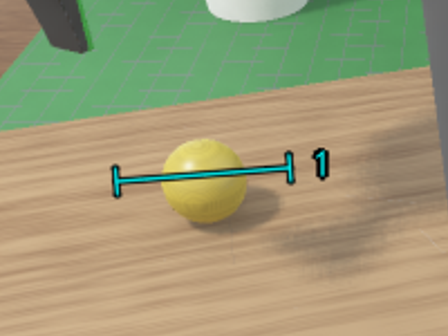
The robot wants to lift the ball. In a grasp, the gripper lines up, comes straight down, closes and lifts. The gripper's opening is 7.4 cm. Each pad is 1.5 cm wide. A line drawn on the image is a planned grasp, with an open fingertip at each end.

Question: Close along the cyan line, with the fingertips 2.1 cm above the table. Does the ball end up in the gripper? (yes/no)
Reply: yes
